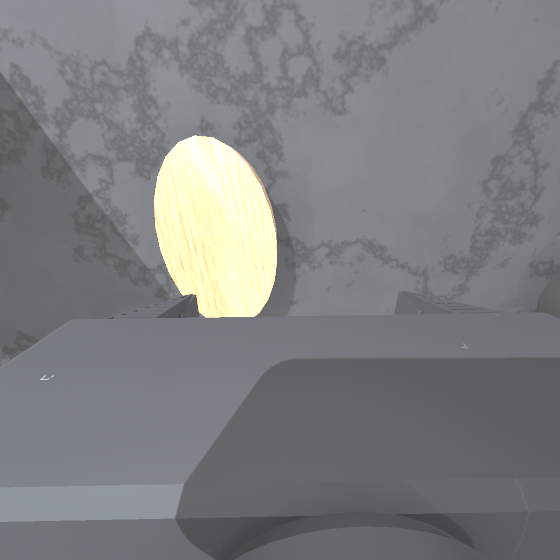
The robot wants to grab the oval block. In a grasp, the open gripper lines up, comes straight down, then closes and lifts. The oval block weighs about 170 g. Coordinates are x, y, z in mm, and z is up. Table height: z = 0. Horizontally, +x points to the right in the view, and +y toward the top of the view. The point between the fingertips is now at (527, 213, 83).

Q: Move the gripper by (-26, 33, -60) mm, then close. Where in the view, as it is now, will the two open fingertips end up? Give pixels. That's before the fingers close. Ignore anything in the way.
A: (179, 225) and (330, 223)

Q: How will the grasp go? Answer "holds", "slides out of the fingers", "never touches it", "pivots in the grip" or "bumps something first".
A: bumps something first

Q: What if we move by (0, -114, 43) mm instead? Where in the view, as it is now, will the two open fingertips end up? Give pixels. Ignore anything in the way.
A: (199, 530) and (396, 526)

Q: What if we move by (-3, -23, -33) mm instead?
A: (211, 313) and (366, 311)

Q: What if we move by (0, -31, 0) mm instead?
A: (204, 353) and (387, 350)

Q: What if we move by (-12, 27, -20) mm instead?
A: (181, 247) and (367, 245)
